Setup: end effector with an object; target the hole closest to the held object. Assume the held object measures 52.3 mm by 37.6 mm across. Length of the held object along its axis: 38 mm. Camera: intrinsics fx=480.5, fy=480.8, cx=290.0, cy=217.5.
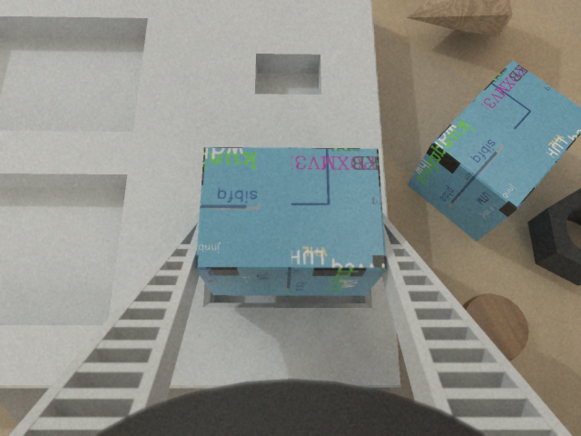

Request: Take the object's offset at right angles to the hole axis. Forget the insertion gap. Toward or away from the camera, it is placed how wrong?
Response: Too much toward the camera
